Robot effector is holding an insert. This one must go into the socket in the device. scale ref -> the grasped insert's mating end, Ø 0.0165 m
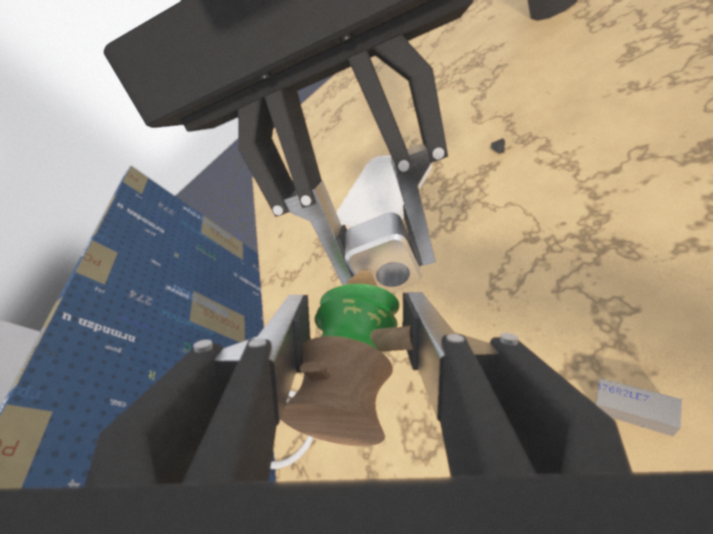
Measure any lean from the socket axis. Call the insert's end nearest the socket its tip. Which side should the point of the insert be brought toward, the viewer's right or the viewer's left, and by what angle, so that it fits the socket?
The viewer's left, 12°
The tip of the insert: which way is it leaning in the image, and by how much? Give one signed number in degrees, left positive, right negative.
-12°
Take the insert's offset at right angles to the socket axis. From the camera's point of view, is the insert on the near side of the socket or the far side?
The near side.
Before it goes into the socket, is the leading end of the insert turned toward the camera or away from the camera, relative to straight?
toward
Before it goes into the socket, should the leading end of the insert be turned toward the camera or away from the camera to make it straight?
away
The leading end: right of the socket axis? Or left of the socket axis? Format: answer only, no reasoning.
left
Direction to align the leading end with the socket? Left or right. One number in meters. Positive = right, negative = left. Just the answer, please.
0.0137
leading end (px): (365, 275)
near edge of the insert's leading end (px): (364, 270)
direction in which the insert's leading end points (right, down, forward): [0.18, -0.71, 0.68]
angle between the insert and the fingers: 34°
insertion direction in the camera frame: [-0.02, -0.66, 0.75]
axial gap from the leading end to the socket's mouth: 0.0048 m
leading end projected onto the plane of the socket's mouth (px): (364, 269)
